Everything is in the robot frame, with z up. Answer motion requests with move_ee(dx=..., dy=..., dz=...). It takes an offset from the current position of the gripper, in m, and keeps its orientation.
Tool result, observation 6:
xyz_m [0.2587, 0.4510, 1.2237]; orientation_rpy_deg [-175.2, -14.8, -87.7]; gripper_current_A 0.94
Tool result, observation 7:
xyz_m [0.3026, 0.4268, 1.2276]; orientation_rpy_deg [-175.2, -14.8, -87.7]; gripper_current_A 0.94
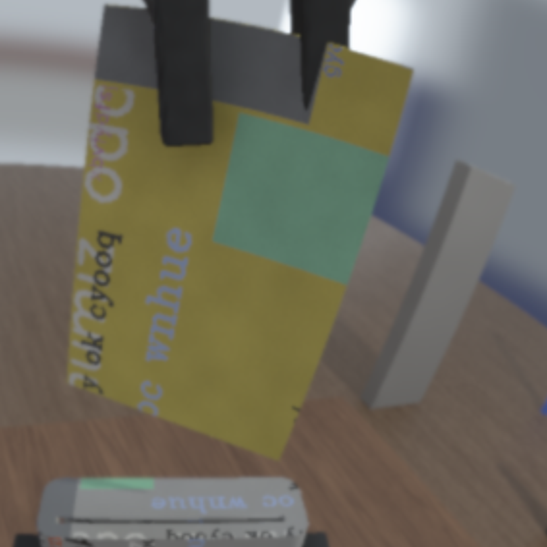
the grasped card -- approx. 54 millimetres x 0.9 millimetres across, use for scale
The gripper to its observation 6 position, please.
move_ee(dx=-0.0439, dy=0.0242, dz=-0.0039)
